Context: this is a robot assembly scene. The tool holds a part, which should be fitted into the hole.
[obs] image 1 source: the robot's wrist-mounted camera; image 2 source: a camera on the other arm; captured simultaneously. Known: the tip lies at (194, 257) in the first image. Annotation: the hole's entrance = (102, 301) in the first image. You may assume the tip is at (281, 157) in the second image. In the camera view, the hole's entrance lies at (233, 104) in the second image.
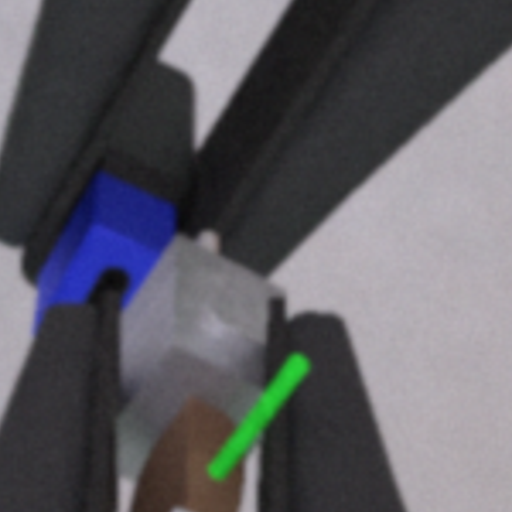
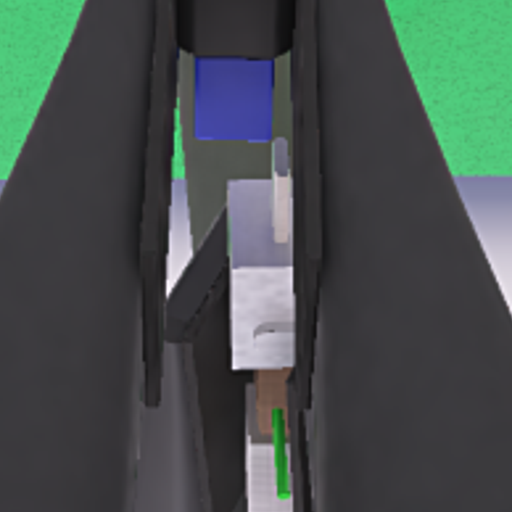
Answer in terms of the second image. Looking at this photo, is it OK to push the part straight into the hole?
No. Swing the part's rear end 4° closer to the camera, pivoting on its tip. Turn it 3° counterclockwise, as seen from its rear end. Move the part 4.2 mm left and 6.2 mm farther from the camera. Then slide it straight in.
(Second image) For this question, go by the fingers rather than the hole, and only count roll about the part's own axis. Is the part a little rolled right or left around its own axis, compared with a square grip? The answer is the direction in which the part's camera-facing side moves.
Right
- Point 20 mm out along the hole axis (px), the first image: (91, 453)
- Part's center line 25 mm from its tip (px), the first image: (186, 472)
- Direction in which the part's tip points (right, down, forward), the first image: [0.03, -0.55, 0.83]
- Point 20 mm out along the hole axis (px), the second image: (229, 273)
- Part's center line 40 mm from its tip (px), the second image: (273, 451)
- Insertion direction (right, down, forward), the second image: [0.02, -0.82, -0.57]
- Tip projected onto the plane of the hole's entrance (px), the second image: (281, 153)
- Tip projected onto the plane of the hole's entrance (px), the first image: (194, 255)
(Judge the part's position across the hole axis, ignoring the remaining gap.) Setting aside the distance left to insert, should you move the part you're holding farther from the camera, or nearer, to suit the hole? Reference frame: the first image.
Farther
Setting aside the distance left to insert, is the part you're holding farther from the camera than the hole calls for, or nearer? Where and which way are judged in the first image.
Nearer
